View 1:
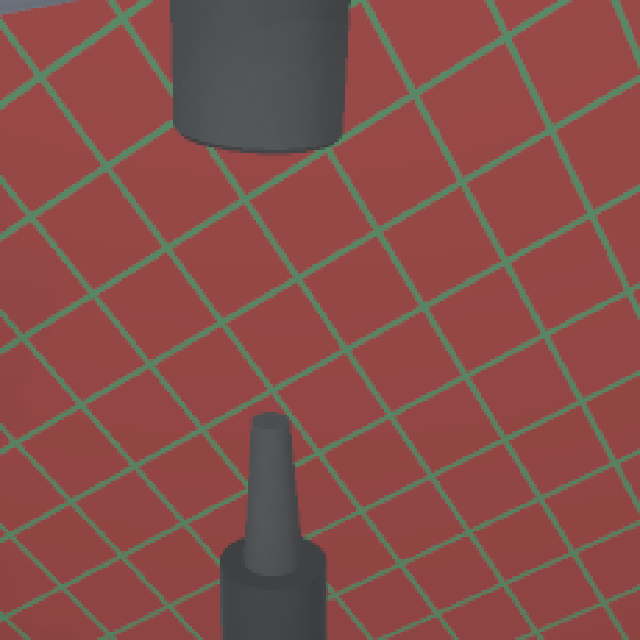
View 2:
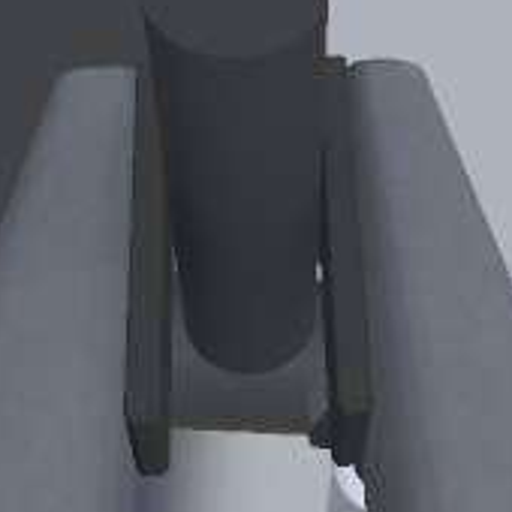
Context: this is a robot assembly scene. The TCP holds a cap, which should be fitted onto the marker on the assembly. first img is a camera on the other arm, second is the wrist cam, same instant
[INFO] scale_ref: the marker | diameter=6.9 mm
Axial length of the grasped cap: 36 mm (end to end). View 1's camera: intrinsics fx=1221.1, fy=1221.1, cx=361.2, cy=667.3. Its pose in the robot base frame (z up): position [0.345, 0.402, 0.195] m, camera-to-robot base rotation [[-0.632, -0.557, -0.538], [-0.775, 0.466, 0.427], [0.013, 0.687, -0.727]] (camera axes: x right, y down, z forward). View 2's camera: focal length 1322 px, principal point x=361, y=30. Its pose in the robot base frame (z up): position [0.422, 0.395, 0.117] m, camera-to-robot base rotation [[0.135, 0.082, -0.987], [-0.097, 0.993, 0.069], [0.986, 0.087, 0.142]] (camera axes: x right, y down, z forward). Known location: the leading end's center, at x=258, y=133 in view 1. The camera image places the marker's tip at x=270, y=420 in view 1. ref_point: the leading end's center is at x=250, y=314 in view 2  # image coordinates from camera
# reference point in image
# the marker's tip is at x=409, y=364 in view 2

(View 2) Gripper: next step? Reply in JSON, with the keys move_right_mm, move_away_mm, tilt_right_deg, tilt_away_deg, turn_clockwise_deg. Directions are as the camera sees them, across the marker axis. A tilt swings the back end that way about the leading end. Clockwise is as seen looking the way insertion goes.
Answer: {"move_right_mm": 12.3, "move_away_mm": 2.3, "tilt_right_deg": 1, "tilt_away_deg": -2, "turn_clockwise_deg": 0}

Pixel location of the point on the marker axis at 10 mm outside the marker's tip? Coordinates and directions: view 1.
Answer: x=268, y=231

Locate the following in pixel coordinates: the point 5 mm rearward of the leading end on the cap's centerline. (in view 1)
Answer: x=259, y=34

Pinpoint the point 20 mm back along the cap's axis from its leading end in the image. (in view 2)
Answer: x=243, y=162

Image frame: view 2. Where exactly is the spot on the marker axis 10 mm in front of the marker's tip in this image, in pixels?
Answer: x=421, y=310

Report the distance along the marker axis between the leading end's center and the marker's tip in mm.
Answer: 11 mm

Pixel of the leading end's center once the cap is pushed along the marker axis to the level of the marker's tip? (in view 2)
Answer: x=251, y=375

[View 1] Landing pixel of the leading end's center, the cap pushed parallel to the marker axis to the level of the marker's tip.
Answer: x=262, y=330

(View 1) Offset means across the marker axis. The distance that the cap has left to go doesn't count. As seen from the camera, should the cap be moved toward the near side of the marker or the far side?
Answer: near

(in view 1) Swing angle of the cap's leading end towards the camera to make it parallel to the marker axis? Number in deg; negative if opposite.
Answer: -1
